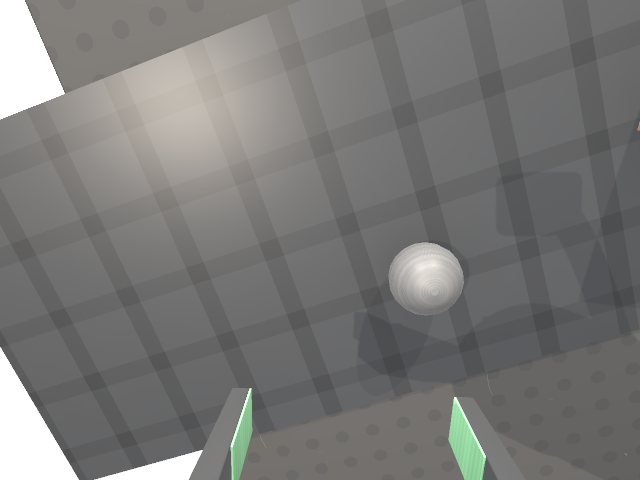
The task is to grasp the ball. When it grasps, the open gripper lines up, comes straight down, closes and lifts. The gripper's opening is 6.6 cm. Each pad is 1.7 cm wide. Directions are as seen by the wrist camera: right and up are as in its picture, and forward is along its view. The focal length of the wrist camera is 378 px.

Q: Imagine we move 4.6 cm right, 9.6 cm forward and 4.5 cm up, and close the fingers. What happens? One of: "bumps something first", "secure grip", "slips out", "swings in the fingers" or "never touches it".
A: secure grip

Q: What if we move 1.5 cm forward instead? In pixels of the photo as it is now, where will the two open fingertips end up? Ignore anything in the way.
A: [259, 391] and [436, 399]

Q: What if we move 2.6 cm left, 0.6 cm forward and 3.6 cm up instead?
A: [181, 300] and [370, 307]

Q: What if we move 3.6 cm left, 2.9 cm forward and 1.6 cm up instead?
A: [177, 339] and [337, 345]

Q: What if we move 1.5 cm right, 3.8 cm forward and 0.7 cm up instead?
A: [302, 355] and [456, 361]

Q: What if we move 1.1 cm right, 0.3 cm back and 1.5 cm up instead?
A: [283, 368] and [487, 376]

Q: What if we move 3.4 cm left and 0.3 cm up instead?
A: [149, 402] and [347, 410]

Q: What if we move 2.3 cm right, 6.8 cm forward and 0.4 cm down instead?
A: [320, 358] and [449, 363]

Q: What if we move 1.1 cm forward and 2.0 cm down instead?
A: [257, 450] and [440, 458]
